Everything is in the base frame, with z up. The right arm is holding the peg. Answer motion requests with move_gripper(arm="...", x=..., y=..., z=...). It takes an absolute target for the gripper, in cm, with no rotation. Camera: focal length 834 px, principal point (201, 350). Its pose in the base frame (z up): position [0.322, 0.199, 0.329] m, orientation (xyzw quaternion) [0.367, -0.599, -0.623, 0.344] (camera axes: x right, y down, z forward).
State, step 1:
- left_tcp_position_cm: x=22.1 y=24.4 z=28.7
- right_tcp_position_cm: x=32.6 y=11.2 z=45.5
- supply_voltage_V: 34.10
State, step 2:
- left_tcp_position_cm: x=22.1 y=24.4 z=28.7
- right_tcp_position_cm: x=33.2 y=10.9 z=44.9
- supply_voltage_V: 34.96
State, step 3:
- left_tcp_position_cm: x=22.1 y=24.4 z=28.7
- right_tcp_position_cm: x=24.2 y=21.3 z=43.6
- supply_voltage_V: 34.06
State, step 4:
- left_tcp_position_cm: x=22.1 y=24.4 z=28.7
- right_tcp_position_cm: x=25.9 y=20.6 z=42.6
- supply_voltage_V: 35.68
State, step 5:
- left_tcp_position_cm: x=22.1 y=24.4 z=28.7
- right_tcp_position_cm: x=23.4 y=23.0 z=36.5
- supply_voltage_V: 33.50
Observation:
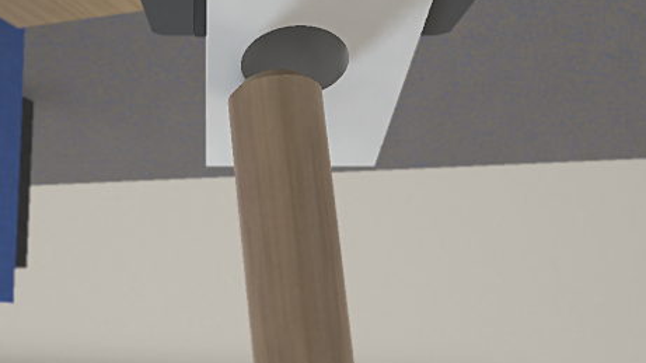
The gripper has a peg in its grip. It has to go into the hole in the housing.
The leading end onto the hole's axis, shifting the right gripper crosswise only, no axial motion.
move_gripper(arm="right", x=23.5, y=22.7, z=36.4)
